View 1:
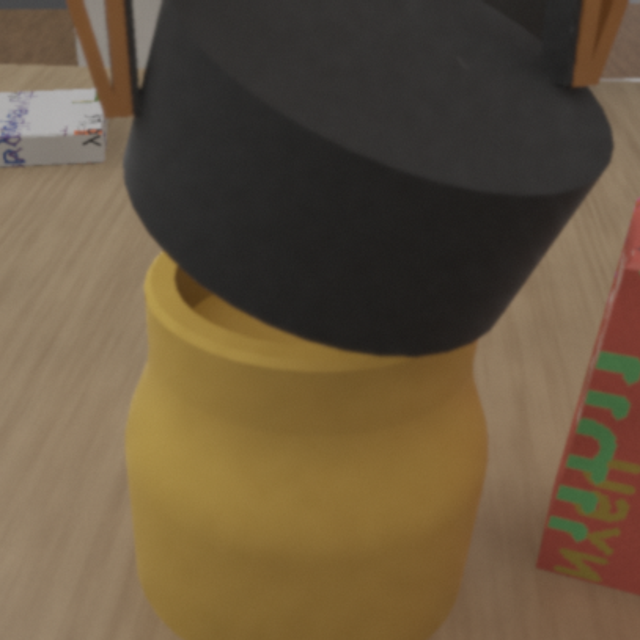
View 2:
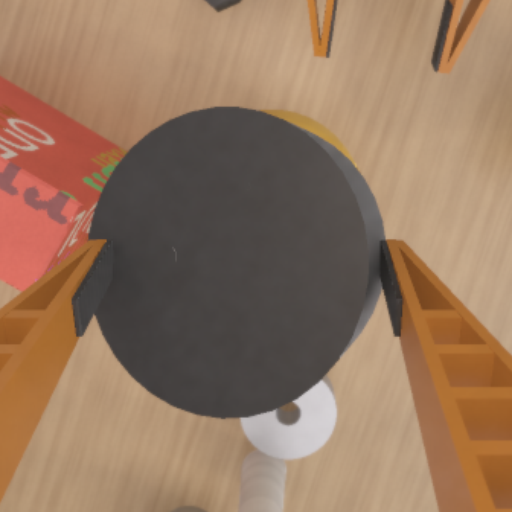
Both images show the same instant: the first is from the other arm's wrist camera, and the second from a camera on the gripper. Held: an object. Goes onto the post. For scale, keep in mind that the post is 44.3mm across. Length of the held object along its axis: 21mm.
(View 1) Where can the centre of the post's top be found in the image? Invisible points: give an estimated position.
[312, 273]
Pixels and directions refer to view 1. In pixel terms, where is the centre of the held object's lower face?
[322, 212]
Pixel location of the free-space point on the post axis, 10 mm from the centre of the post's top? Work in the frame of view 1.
[316, 199]
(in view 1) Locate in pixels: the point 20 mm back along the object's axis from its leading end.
[394, 54]
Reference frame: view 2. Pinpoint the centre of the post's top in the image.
[262, 251]
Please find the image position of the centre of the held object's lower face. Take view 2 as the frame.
[260, 247]
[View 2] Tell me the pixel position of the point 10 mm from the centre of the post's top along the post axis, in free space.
[259, 267]
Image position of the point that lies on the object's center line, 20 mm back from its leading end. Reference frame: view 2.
[219, 255]
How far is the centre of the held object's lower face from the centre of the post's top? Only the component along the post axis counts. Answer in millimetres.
10.1 mm
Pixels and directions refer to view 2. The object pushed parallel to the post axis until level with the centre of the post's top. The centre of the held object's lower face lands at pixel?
[263, 233]
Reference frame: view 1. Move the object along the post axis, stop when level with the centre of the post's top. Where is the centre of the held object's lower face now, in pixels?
[317, 288]
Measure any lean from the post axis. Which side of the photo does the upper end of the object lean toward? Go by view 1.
The right.
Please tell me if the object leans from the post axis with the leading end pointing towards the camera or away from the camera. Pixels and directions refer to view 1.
Away
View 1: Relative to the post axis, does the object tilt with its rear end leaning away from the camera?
No
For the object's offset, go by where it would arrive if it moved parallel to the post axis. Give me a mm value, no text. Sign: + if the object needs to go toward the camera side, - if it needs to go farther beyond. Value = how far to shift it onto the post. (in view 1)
-4.0
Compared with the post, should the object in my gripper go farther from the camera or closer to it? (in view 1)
It should go farther from the camera.
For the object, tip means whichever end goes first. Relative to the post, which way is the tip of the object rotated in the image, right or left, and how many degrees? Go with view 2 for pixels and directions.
Right, 18 degrees
